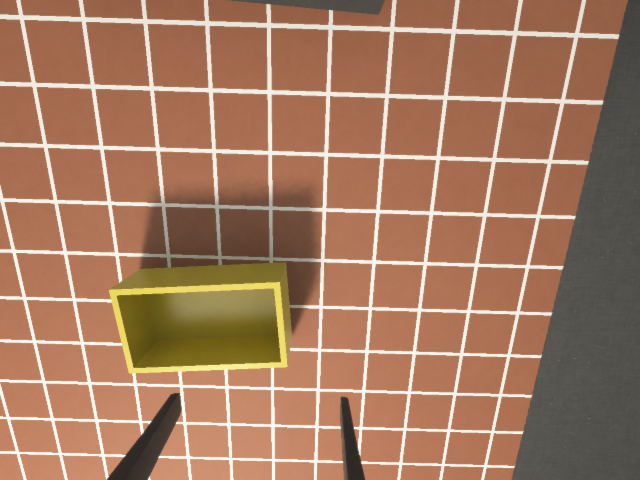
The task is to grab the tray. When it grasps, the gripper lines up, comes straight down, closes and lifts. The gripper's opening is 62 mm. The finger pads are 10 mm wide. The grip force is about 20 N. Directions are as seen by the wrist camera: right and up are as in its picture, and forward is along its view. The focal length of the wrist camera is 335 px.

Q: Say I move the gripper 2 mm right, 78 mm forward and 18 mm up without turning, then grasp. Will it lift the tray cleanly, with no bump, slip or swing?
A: No

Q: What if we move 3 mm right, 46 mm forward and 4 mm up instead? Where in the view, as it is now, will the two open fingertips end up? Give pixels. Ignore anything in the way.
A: (222, 351) and (340, 354)

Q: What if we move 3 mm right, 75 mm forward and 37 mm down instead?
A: (236, 402) and (337, 404)

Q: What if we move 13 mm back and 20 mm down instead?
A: (165, 475) and (342, 478)

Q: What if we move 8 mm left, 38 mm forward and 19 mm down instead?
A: (195, 404) and (319, 406)

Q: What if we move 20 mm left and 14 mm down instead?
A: (129, 437) and (288, 440)

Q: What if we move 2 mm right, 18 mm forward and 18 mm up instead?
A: (203, 342) and (343, 345)

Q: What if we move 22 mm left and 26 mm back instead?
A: (76, 440) and (274, 445)

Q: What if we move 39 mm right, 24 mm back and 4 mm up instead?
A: (272, 424) and (468, 428)
